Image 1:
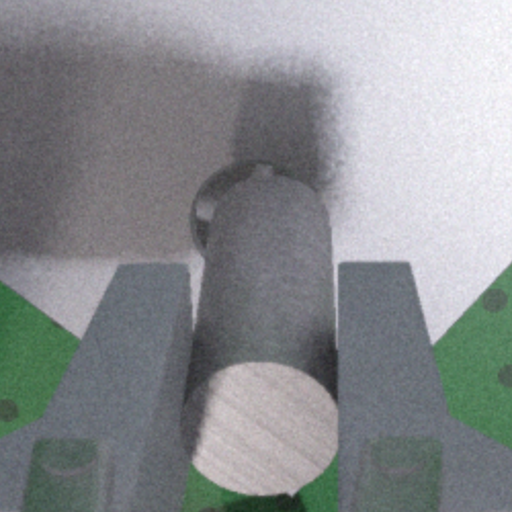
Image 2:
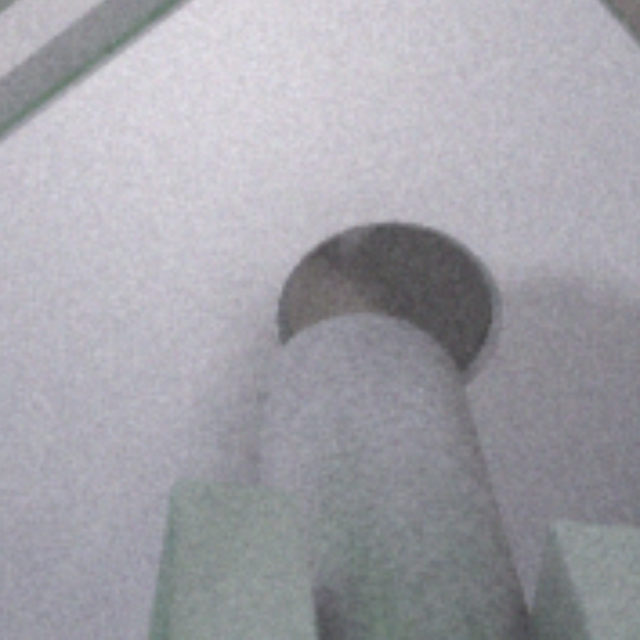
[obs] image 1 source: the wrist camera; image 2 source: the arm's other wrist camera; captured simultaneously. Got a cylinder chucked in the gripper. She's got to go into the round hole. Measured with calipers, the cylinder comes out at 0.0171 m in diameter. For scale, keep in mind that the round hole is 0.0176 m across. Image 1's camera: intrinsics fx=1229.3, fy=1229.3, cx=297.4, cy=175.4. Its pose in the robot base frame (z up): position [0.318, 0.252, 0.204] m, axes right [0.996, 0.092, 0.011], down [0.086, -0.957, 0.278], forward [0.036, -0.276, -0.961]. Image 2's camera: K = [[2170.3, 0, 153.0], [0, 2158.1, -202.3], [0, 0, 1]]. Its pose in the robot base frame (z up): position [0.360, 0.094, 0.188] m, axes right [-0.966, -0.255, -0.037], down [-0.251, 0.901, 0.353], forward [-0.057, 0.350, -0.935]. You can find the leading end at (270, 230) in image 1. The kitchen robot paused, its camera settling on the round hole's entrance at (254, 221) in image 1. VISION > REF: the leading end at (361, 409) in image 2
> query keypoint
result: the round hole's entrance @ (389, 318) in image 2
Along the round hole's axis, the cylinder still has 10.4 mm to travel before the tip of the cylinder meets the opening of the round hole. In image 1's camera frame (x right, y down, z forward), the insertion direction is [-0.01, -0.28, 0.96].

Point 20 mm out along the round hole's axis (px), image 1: (250, 268)

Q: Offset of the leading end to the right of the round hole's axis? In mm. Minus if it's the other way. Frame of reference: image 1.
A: 2.5
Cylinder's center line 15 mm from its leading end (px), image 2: (379, 509)
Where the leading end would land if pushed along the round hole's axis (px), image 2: (354, 335)
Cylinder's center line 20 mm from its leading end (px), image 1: (267, 302)

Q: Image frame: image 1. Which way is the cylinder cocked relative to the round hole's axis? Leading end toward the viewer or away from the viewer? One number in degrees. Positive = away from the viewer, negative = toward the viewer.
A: -8

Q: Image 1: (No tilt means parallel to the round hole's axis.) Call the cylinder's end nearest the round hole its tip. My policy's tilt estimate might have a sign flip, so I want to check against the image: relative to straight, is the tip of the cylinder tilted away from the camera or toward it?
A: The tip is tilted toward the camera.

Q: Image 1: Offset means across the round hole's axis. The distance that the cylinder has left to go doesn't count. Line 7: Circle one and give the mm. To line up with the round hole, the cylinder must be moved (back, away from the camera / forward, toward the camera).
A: Back, away from the camera, 2.3 mm

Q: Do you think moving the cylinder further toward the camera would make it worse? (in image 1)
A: Yes
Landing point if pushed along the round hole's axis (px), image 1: (271, 207)
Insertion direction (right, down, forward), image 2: [0.04, -0.35, 0.93]
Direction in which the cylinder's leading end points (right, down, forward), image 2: [0.00, -0.22, 0.98]
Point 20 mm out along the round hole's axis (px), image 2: (406, 468)

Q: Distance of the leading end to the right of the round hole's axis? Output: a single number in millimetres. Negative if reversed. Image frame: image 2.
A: -3.1

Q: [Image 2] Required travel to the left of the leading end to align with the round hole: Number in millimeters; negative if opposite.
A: -3.1
